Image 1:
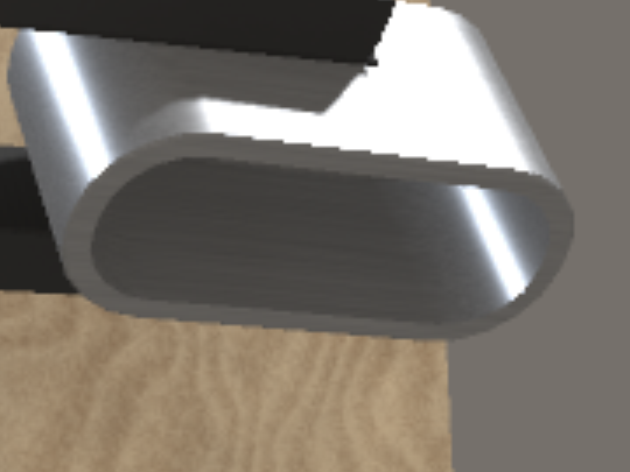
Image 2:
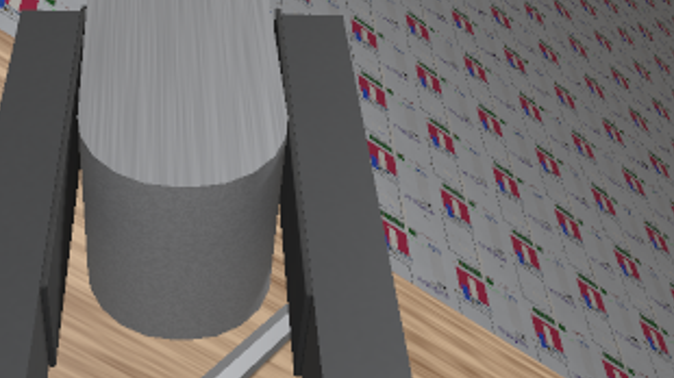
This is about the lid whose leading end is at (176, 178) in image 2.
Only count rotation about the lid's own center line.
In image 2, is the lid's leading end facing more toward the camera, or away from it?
Away
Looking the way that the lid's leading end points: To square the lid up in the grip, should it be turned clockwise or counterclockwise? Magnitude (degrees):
2° clockwise
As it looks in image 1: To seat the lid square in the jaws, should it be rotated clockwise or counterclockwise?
Counterclockwise
